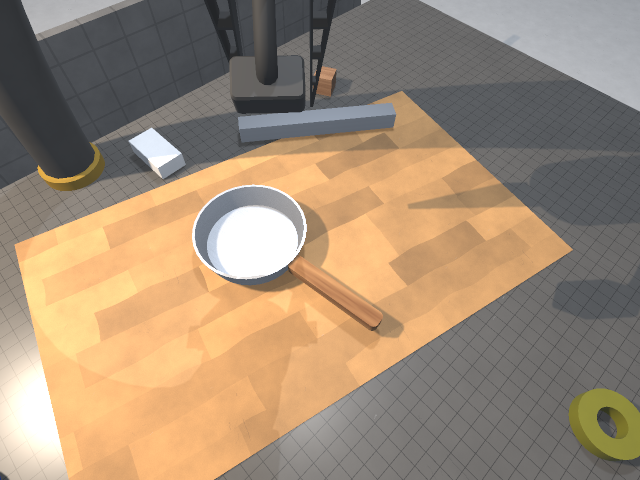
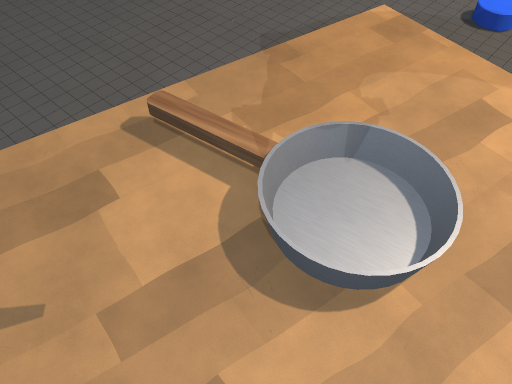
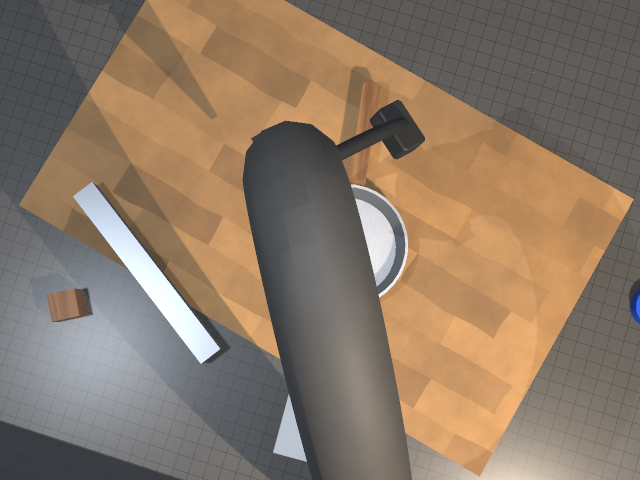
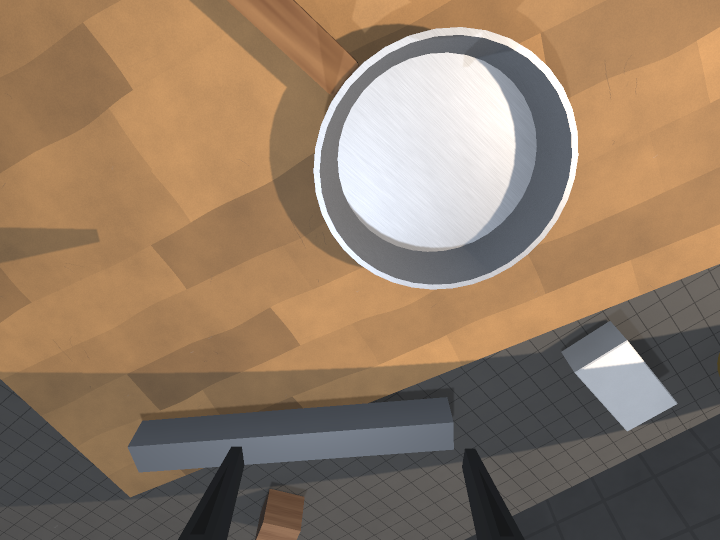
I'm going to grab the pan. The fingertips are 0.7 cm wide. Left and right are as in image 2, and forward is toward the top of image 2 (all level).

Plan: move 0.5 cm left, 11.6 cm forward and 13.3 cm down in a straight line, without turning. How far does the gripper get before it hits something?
All the way
